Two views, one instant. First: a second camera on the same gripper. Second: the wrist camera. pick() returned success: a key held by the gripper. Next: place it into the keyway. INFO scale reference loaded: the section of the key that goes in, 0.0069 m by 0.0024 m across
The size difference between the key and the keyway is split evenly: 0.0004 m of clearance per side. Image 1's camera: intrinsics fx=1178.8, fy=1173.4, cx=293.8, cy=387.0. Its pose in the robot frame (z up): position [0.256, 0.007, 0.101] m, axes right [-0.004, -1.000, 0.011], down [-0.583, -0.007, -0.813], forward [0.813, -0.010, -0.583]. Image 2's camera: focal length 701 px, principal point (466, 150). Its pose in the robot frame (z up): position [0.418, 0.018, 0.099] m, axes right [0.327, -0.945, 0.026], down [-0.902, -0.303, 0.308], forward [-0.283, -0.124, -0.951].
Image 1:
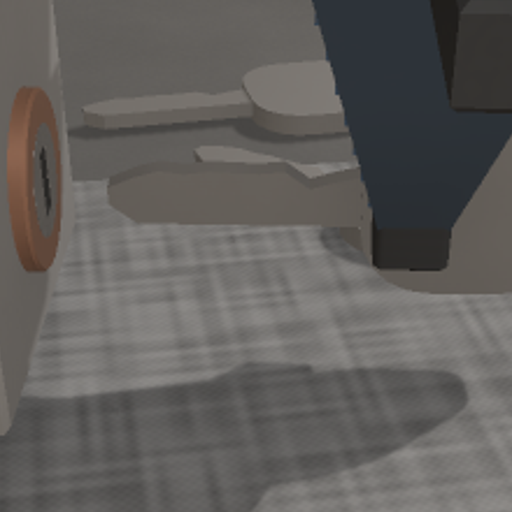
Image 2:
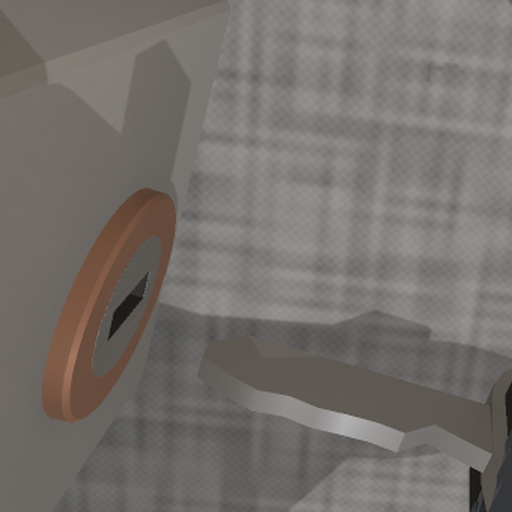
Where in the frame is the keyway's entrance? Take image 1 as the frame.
(45, 180)

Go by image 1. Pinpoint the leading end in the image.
(109, 190)

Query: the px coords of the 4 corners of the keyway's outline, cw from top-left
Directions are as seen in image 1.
(44, 143), (51, 204), (46, 217), (39, 155)

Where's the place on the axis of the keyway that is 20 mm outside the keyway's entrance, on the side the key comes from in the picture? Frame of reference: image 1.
(222, 182)

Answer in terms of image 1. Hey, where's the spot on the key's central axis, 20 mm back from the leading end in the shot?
(290, 193)

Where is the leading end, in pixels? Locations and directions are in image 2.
(203, 359)

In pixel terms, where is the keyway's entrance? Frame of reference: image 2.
(129, 304)

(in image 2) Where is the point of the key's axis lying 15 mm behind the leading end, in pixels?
(359, 403)

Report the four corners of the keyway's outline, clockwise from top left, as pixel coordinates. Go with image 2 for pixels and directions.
(150, 269), (143, 297), (106, 343), (113, 311)

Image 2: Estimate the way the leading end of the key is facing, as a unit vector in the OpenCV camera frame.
[-0.94, -0.32, -0.13]

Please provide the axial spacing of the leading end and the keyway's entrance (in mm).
7.6 mm

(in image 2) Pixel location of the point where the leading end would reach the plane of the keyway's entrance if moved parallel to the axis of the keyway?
(120, 336)

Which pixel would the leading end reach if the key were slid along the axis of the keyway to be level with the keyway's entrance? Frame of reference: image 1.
(40, 190)

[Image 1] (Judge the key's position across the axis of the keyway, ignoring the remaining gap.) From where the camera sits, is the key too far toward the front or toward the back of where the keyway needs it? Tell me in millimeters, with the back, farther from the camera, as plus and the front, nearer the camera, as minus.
-3.1 mm

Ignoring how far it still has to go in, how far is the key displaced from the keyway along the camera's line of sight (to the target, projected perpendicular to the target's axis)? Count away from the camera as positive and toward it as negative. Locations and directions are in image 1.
-3.1 mm

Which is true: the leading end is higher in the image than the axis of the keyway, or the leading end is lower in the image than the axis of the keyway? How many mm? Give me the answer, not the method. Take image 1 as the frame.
Lower, 1.0 mm

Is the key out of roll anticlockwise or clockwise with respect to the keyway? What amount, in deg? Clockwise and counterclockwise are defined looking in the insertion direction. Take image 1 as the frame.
Anticlockwise, 4 degrees

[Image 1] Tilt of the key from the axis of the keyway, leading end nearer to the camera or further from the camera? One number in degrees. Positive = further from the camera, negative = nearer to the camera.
1

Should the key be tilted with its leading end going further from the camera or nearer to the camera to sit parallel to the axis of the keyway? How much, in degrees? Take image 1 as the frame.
Nearer, 1 degree
